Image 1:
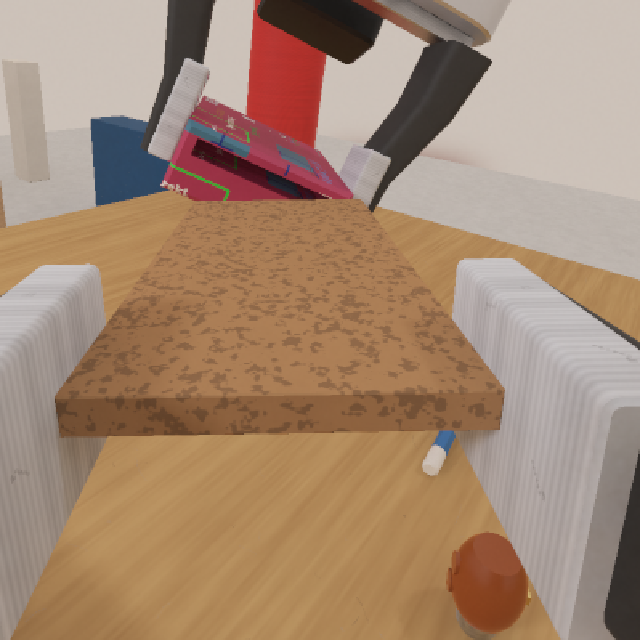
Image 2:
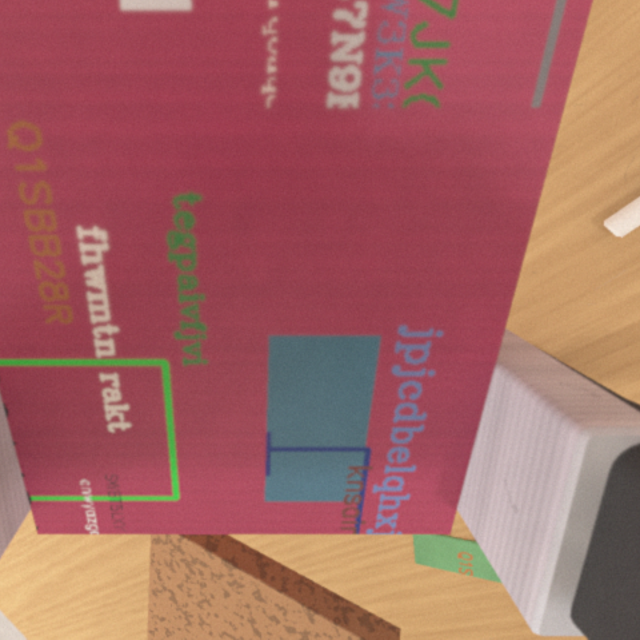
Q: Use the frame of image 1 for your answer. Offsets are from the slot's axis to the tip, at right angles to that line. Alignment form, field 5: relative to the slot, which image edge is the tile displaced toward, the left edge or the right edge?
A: Right edge

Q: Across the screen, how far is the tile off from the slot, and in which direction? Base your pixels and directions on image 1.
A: 2.2 mm to the right

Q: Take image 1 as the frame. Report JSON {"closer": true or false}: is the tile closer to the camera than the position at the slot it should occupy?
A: {"closer": false}

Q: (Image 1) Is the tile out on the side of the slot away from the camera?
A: Yes

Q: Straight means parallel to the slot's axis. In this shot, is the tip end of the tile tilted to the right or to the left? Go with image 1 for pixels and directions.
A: It's tilted to the right.

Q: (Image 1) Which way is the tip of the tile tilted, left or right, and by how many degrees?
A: Right, 3.2 degrees

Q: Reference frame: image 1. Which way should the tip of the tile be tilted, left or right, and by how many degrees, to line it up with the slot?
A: Left, 3.2 degrees

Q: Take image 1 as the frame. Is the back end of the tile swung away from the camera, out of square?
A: No

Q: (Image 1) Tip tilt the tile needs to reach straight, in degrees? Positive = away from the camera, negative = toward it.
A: -5.3°

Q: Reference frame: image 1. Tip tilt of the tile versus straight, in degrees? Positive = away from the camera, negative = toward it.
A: +5.3°

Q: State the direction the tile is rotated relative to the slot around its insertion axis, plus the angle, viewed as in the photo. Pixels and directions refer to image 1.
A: counterclockwise, 26.6°

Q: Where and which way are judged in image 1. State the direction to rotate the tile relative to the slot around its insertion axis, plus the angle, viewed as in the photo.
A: clockwise, 26.6°

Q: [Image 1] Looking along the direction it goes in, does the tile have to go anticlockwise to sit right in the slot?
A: No
